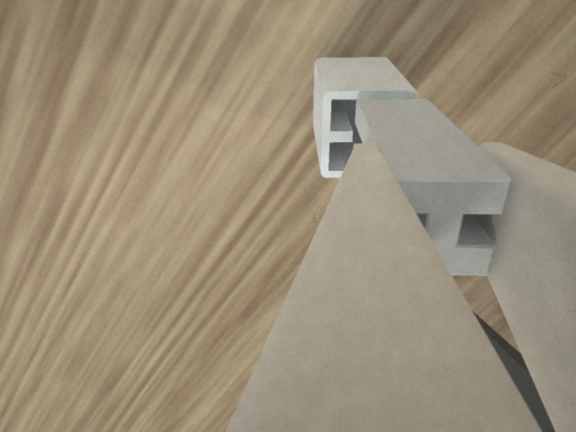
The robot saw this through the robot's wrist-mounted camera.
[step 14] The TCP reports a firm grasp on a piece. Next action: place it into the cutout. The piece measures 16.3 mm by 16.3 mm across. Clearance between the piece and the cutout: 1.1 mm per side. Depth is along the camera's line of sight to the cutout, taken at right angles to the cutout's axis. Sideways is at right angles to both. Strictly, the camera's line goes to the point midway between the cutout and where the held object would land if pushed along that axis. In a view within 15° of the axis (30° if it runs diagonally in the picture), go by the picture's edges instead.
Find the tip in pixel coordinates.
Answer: (388, 132)

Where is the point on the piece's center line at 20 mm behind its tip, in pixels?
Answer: (405, 163)

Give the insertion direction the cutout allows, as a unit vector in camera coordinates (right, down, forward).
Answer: [-0.01, -0.53, 0.85]

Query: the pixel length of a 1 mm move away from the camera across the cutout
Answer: 3.7

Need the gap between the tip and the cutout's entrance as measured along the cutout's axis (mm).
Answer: 1.9

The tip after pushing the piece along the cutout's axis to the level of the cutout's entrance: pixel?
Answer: (386, 130)

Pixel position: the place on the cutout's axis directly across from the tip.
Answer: (368, 139)

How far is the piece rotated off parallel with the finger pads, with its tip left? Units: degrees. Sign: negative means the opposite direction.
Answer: -2

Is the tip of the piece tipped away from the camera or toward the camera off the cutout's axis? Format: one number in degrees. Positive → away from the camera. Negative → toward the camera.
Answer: 5

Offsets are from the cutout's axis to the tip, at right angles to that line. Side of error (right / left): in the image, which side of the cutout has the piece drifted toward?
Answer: Right

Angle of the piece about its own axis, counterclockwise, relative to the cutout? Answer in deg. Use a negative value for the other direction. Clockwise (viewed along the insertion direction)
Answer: 0
